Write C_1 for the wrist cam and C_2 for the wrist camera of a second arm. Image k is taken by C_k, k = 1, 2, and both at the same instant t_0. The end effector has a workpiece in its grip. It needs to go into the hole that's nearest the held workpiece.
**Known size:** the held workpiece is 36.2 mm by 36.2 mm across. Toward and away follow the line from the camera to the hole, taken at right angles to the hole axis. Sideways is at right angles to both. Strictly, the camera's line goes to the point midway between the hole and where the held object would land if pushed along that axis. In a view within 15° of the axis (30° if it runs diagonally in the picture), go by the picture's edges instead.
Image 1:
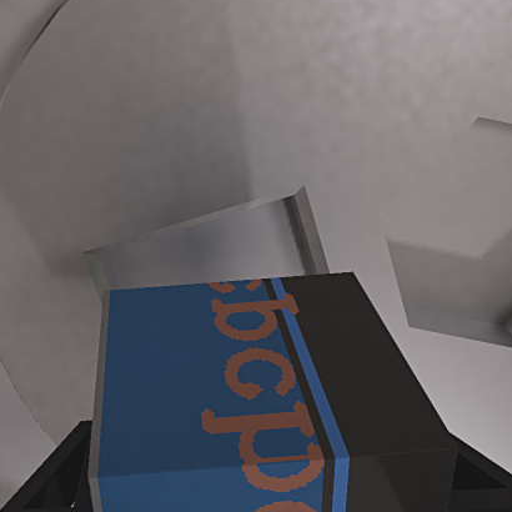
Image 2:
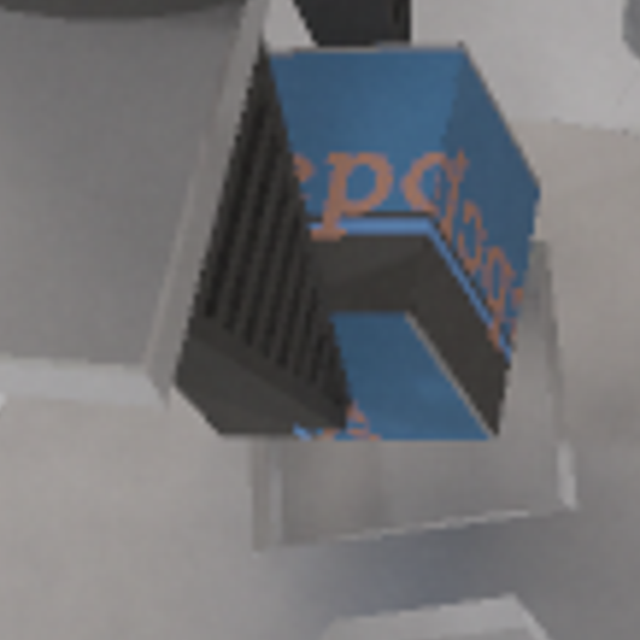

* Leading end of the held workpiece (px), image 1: (230, 377)
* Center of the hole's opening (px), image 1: (225, 320)
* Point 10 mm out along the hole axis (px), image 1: (230, 350)
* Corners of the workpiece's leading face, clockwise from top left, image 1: (103, 290), (352, 271), (340, 453), (125, 470)
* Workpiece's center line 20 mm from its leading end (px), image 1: (255, 498)
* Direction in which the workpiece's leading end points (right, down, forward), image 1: [-0.04, -0.36, 0.93]
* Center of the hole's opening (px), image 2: (405, 392)
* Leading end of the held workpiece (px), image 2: (383, 311)
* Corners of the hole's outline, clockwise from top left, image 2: (256, 292), (533, 254), (560, 497), (268, 537)
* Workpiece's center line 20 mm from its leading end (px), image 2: (322, 224)
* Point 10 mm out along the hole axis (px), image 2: (390, 352)
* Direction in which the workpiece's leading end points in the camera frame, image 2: [0.19, 0.38, 0.90]
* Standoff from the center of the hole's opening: 18 mm
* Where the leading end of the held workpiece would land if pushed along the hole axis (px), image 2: (411, 387)
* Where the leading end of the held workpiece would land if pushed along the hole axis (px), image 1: (220, 316)
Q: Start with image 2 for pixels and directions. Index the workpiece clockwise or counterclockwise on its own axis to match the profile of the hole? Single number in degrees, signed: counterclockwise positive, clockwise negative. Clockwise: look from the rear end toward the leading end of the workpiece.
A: 14
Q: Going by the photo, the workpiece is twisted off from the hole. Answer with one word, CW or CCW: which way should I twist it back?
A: CCW
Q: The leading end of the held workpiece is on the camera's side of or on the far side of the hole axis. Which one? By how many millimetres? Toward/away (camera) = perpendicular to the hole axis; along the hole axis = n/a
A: 0 mm
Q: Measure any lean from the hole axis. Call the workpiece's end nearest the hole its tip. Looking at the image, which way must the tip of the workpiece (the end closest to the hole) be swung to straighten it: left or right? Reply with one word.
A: left
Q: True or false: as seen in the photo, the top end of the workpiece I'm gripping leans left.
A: True
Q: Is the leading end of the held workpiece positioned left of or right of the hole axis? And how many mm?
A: Right, 1 mm
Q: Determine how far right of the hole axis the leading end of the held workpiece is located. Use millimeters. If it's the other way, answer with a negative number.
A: 1
